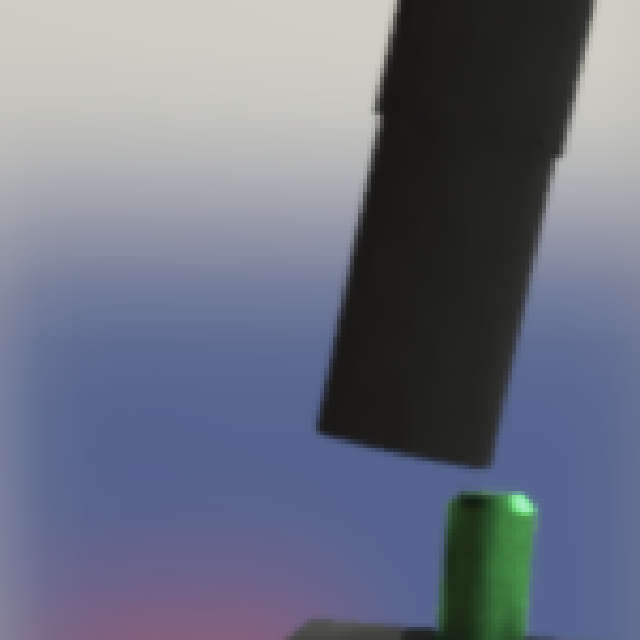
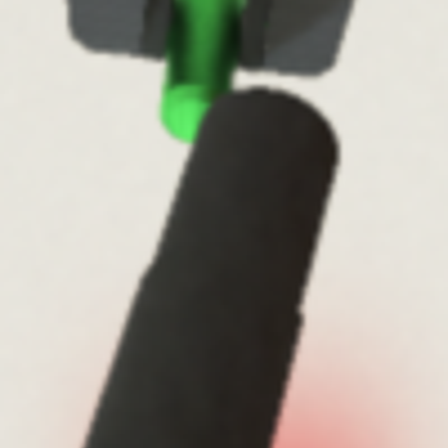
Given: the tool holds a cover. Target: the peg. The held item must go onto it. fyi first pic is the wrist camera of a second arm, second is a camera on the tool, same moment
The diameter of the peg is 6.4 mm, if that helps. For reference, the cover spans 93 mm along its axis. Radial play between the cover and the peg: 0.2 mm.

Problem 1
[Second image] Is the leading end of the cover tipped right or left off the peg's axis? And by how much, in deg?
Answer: Right, 7.1°
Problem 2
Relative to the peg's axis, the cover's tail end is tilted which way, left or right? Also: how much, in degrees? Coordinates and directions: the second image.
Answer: Left, 7.1°
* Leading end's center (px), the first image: [402, 452]
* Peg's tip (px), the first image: [492, 493]
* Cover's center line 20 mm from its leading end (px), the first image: [460, 174]
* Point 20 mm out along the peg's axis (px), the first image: [516, 211]
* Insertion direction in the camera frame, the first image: [-0.09, 0.99, 0.09]
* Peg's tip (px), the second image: [194, 121]
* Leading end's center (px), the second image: [268, 145]
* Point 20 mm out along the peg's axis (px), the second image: [177, 266]
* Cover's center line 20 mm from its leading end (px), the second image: [226, 288]
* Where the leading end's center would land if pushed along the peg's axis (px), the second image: [269, 129]
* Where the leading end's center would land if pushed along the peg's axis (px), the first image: [400, 485]
